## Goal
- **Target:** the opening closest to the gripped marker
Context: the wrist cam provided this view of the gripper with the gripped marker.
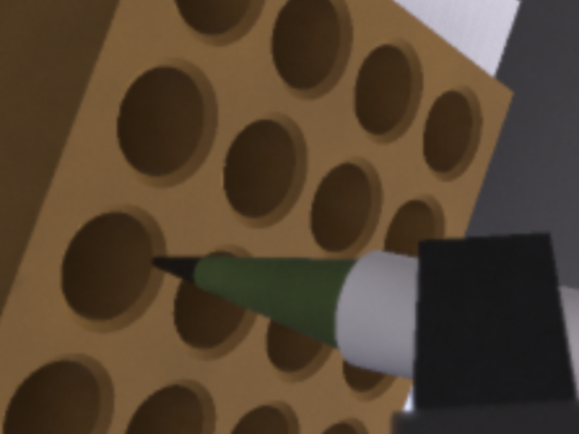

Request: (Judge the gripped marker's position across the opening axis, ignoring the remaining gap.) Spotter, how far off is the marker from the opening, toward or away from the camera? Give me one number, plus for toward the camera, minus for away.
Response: +4 mm
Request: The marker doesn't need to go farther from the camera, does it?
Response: Yes, it does.
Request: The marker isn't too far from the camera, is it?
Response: No, it isn't.
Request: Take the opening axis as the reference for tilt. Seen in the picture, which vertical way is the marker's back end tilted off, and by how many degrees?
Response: Up, 5.3°
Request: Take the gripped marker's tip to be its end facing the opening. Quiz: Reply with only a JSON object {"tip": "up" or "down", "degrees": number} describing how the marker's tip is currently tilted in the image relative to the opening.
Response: {"tip": "down", "degrees": 5.3}
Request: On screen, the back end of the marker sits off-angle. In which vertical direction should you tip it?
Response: Down
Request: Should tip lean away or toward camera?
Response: away
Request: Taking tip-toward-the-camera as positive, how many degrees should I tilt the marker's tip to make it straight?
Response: -6.5 degrees
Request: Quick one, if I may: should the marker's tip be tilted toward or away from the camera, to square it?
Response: Away
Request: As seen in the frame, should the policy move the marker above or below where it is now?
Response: Below
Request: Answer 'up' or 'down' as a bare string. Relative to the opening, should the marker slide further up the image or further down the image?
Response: down
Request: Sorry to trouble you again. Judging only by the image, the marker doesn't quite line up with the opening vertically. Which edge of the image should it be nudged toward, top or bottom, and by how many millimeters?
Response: Bottom, 4 mm
